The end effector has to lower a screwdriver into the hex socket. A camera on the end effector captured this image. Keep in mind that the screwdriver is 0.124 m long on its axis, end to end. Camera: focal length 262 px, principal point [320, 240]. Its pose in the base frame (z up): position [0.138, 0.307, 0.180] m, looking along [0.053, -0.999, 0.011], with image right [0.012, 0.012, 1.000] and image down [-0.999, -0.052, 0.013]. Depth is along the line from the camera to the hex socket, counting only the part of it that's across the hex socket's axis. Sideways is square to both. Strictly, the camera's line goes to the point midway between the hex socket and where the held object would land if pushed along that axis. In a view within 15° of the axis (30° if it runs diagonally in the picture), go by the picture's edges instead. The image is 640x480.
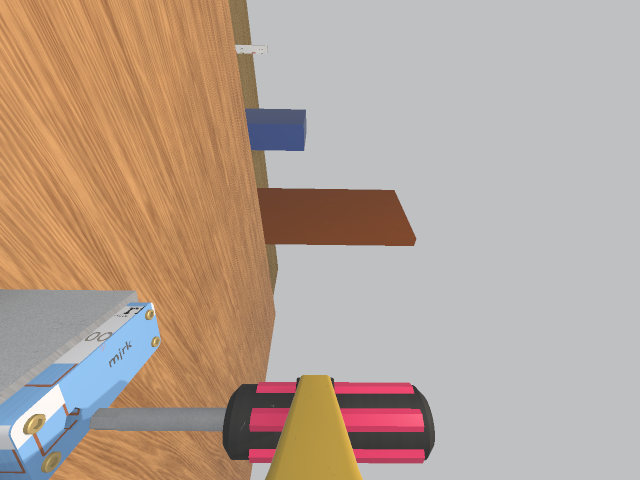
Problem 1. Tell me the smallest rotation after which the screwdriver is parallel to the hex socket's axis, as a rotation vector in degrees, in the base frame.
[0, 0, 0]
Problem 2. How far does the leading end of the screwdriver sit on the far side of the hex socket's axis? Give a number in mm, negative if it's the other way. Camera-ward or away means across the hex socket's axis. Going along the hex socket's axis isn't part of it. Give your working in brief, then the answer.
Tip at [96, 418], hex socket at [73, 418]
Gap along the axis ≈ 8.3 mm
Pushed straight in, it lands at [73, 418]
Its miss has a component of 0.1 px further from the camera
Scale that way ≈ 2.03 px/mm
Offset = 0.1 / 2.03 = 0.0 mm
Answer: 0.0
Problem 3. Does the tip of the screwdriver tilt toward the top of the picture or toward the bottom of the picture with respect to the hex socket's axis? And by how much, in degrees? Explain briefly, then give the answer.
Tip at [96, 418]
50 mm back along its center line: [229, 419]
If it were straight, that would be at [229, 419]
The difference has a component of 0.2 px toward the top of the picture
At about 3.26 px/mm, that's 0.2 / 3.26 = 0.1 mm
Its tail end leans asin(0.1 / 50) = 0° that way
Answer: 0°
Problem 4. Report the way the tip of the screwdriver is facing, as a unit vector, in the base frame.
[0.00, 0.00, -1.00]
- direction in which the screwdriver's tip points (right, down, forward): [-1.00, -0.01, -0.01]
